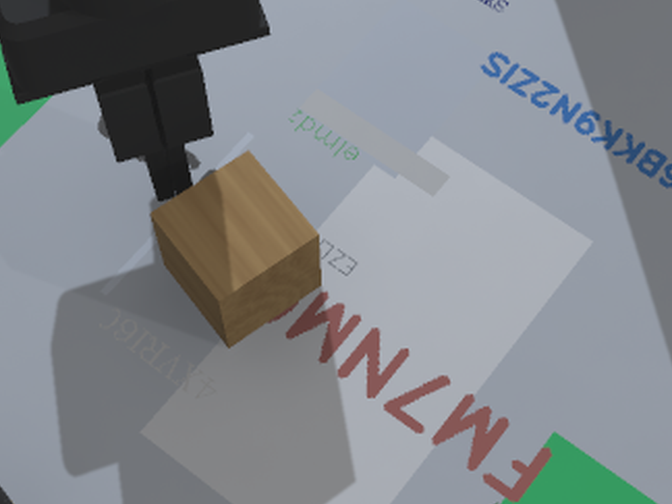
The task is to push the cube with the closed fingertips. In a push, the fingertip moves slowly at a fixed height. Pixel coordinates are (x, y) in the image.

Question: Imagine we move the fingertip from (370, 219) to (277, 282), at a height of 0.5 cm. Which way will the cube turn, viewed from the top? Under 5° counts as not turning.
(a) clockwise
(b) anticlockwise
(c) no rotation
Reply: a

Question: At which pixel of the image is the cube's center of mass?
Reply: (238, 250)

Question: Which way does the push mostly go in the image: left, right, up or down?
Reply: left
